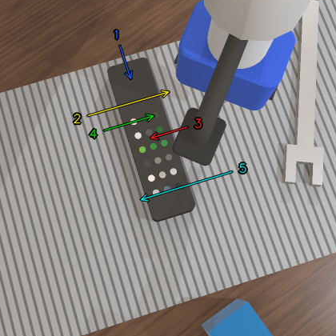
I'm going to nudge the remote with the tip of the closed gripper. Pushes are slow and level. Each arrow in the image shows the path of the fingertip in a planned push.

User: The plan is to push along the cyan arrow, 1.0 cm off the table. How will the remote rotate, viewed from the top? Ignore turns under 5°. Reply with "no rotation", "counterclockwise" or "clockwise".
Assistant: clockwise

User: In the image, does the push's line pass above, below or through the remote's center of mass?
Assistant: Below it

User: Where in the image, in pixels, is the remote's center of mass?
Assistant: [150, 138]

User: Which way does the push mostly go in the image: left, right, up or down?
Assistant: left

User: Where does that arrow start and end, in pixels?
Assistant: From [232, 171] to [141, 199]
